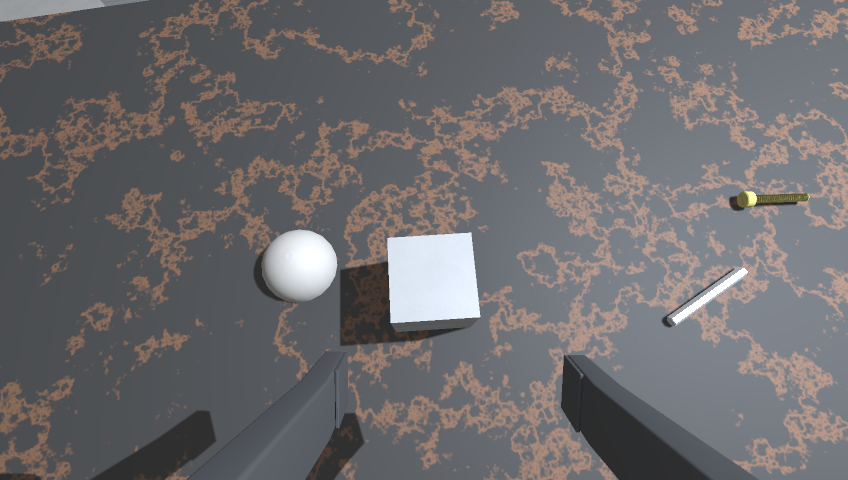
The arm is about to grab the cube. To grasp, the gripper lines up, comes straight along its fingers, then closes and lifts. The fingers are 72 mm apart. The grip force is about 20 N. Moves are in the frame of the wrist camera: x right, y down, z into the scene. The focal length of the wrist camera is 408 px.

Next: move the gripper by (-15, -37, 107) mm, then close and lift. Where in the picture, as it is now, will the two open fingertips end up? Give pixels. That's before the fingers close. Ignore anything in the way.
(357, 255) and (477, 257)

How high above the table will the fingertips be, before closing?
37 mm

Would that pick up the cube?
Yes.
